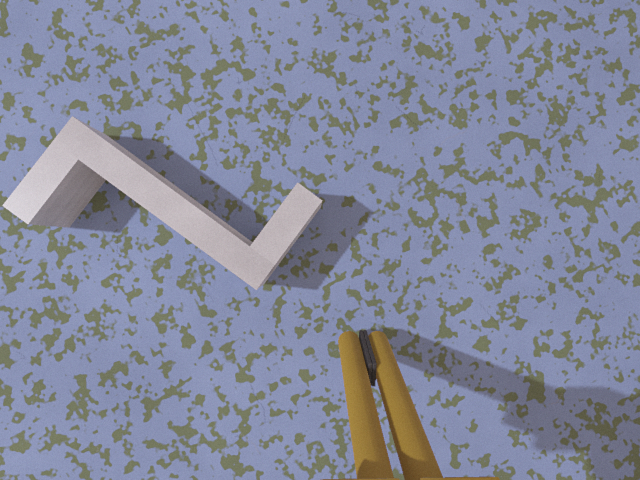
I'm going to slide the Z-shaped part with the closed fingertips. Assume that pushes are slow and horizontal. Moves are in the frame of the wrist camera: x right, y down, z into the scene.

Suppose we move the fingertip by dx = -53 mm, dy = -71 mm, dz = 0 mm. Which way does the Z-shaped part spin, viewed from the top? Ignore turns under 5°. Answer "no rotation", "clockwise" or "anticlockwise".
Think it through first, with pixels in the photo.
The push goes from (362, 339) to (257, 199).
In the photo, it goes mostly up.
The center of mass is at (175, 206).
The push's line passes right of the center of mass.
Pushing up, right of the center of mass, turns it counterclockwise.
Answer: anticlockwise

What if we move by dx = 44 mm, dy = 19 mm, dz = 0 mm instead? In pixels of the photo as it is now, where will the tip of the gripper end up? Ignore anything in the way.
(450, 378)

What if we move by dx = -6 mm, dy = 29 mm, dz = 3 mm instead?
(349, 394)

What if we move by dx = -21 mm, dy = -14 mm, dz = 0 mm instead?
(320, 311)
